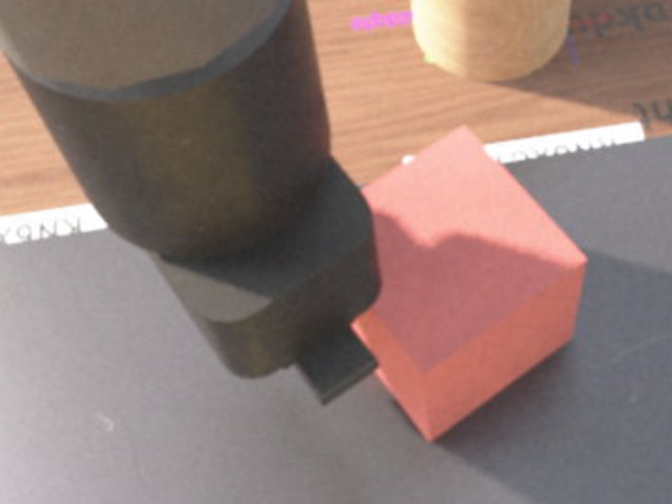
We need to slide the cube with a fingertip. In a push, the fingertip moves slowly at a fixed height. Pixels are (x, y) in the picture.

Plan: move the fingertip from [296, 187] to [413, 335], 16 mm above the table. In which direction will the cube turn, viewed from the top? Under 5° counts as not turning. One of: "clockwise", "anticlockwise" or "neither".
anticlockwise

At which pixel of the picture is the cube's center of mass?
[446, 285]
